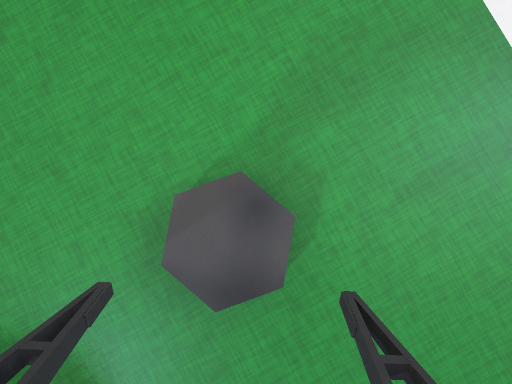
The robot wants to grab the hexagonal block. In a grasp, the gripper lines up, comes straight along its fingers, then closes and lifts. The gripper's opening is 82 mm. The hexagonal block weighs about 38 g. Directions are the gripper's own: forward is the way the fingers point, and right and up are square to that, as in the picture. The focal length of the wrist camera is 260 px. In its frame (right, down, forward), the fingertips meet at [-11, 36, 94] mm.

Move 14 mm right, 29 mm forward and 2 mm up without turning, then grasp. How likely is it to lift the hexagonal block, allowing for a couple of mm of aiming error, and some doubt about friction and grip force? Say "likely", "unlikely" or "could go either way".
could go either way

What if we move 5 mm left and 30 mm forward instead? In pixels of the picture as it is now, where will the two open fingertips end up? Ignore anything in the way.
[136, 241] and [312, 248]
